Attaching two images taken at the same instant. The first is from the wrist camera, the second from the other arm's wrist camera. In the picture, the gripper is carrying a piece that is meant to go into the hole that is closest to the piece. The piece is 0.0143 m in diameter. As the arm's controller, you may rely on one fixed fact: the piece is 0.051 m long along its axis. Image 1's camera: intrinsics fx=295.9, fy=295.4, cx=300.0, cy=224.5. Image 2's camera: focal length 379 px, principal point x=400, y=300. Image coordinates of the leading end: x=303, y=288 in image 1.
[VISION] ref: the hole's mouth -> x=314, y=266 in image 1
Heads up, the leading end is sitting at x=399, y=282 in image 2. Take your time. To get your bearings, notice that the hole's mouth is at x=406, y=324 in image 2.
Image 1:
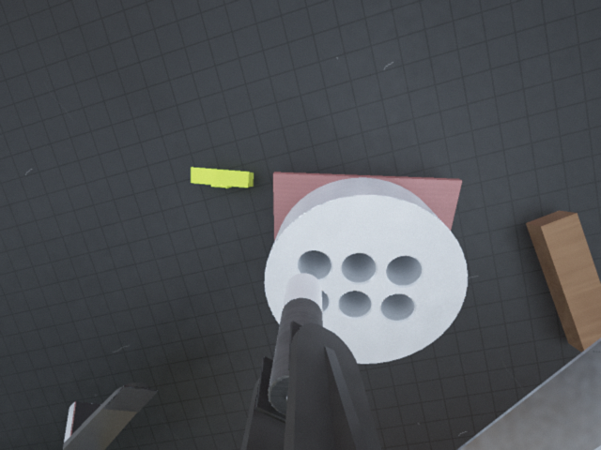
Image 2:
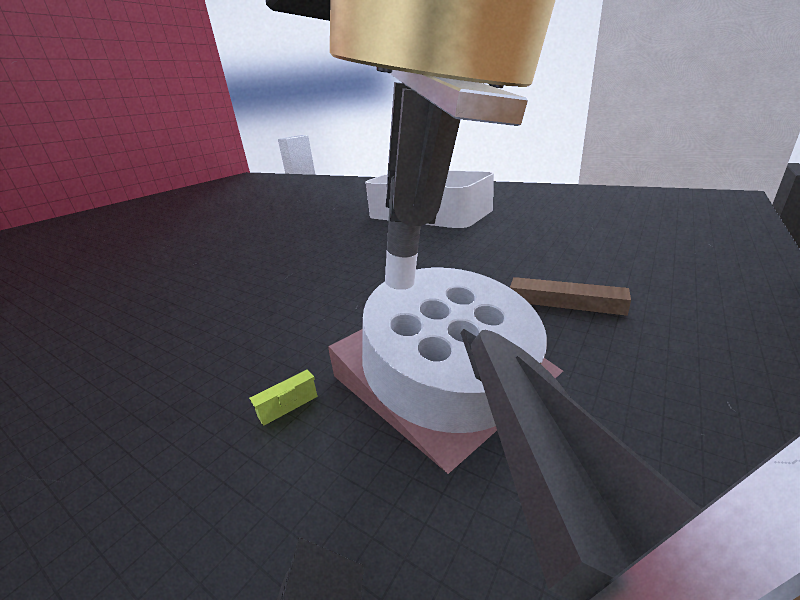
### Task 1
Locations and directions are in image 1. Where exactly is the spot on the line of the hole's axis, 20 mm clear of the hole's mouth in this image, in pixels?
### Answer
x=311, y=290
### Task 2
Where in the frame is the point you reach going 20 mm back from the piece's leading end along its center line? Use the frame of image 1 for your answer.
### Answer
x=301, y=319
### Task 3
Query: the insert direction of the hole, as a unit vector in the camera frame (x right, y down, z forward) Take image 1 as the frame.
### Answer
[0.10, -0.38, 0.92]
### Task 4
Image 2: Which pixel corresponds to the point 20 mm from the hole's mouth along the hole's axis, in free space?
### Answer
x=409, y=294
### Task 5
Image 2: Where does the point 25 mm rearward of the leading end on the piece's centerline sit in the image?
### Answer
x=403, y=234
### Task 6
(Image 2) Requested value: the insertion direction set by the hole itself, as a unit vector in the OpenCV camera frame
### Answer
[-0.07, 0.78, 0.62]
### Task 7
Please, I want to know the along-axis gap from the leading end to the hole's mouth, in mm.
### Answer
25.8 mm
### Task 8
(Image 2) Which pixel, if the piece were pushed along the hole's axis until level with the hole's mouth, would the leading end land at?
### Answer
x=396, y=321
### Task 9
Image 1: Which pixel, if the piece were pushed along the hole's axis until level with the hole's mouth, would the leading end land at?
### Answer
x=308, y=257
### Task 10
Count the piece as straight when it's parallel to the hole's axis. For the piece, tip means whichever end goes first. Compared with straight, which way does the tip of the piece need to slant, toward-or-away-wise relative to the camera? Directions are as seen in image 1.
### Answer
Toward the camera
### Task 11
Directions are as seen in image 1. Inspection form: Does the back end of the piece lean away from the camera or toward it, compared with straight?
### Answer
The back end leans 3.3° toward the camera.
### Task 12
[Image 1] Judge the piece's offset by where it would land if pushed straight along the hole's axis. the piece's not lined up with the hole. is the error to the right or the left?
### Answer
to the left
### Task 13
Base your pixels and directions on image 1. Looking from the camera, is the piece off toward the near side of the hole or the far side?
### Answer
Near side
